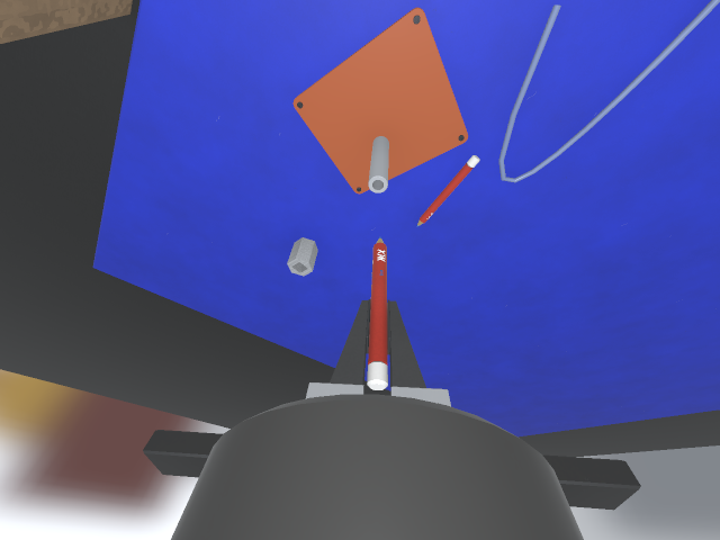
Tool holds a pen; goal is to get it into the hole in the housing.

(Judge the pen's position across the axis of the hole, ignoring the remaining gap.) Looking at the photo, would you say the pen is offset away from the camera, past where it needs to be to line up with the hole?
Yes
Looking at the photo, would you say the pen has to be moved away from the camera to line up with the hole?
No
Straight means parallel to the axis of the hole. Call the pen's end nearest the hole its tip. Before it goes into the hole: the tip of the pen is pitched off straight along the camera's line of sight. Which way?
Away from the lens
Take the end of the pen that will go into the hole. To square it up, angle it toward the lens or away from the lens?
Toward the lens
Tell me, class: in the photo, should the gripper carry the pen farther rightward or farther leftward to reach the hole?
It should carry it farther leftward.
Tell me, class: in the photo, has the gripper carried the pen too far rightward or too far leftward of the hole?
It has carried it too far rightward.
